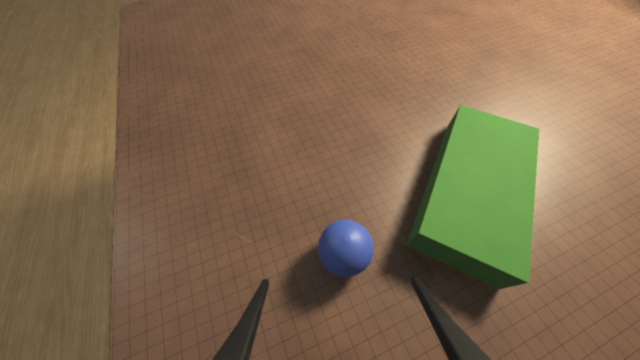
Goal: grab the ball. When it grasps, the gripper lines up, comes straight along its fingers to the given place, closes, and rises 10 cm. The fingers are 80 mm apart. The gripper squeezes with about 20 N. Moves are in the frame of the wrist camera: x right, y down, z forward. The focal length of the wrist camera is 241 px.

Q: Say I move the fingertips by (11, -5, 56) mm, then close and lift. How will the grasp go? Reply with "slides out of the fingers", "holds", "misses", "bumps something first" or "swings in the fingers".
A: holds
